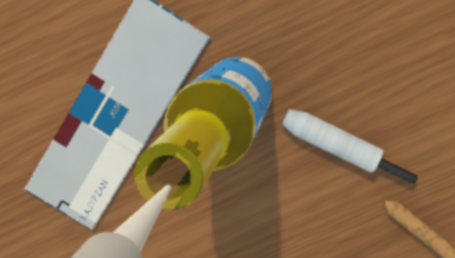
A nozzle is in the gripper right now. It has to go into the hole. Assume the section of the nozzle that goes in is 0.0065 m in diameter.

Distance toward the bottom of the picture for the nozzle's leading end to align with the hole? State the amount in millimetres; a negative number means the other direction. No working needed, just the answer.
-0.4
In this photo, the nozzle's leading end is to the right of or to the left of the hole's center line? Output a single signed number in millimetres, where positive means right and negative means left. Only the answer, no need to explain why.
1.4
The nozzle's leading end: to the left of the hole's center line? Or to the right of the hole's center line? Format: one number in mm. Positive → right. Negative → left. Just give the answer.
1.4
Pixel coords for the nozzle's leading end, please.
[168, 187]
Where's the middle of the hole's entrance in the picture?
[168, 177]
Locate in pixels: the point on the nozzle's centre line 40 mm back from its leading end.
[120, 249]
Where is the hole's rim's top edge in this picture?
[167, 155]
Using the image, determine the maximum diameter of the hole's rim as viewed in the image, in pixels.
46 px
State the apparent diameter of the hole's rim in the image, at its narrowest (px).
43 px
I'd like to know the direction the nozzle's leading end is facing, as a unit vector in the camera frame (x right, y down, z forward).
[-0.01, -0.26, 0.97]
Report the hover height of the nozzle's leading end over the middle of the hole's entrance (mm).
7.8 mm
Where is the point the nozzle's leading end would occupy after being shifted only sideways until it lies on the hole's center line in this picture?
[161, 186]
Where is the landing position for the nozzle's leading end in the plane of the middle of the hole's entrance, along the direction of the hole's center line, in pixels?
[174, 179]
